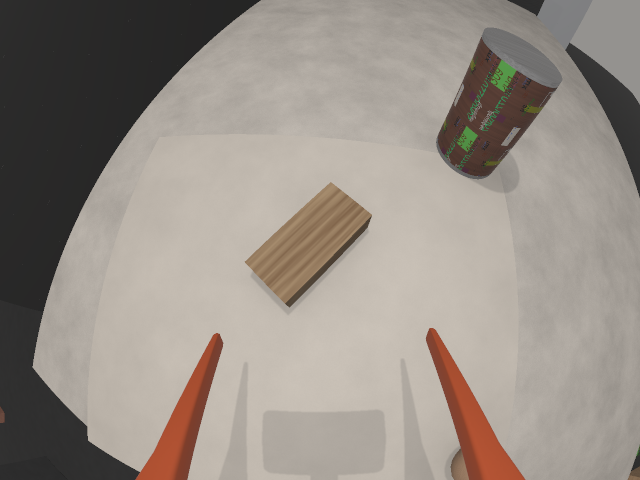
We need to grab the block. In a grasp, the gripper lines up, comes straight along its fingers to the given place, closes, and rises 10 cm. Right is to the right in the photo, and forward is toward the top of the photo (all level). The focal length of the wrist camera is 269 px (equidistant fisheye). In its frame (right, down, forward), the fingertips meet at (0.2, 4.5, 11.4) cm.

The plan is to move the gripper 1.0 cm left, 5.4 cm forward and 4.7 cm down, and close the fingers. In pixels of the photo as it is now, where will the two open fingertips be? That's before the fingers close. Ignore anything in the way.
(239, 258) and (380, 254)

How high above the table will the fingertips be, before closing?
1.6 cm

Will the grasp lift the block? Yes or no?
Yes
